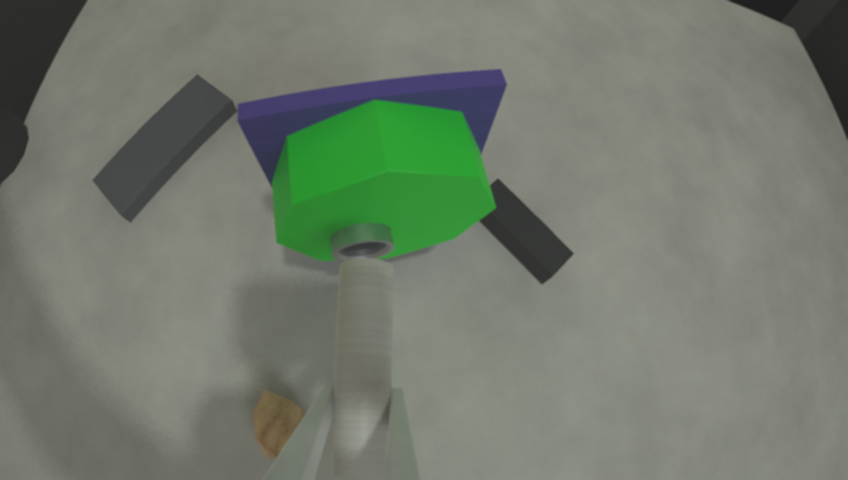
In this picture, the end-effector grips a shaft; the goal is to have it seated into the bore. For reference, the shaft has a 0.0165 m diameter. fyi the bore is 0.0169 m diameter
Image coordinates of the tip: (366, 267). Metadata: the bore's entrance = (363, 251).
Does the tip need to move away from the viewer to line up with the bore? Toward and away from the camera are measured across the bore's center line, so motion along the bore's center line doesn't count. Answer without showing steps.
Yes

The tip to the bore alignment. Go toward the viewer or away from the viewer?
Away

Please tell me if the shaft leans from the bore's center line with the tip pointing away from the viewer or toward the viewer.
Away

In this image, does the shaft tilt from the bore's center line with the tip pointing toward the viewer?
No

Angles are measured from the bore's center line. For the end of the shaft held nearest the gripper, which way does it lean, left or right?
left

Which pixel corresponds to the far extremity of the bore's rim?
(364, 258)

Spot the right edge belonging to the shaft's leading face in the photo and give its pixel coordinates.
(393, 268)

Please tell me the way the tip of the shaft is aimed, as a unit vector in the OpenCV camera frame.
[0.00, -0.92, 0.39]

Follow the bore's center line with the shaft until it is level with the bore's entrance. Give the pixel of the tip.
(361, 233)

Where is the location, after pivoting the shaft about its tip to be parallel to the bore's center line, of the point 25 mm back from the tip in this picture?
(381, 348)
